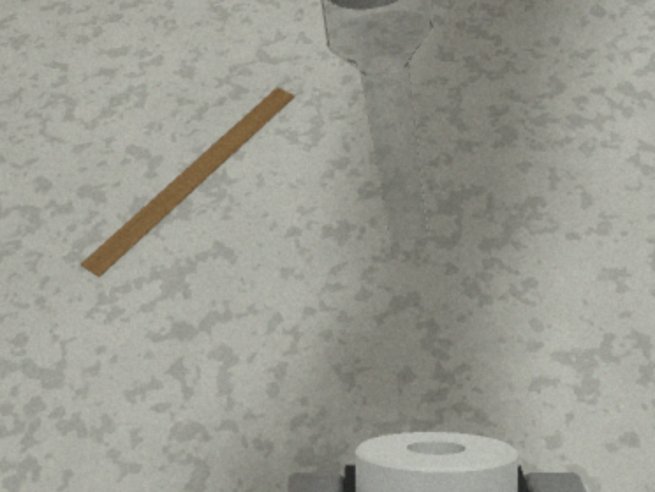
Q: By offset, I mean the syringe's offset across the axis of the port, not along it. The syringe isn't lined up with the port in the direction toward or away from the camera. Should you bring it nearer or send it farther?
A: Farther
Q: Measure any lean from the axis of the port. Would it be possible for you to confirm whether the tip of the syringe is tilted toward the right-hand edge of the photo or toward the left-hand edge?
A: It is tilted toward the right-hand edge.
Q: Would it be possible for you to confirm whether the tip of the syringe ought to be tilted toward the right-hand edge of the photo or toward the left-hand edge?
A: It ought to be tilted toward the left-hand edge.
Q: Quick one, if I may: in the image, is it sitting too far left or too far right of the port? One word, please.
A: left
